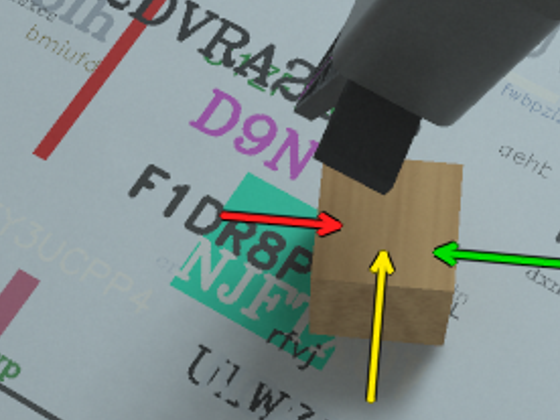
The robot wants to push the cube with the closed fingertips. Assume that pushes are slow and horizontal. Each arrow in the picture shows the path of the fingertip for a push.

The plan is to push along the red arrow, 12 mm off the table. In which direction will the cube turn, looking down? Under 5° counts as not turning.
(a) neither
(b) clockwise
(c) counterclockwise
b
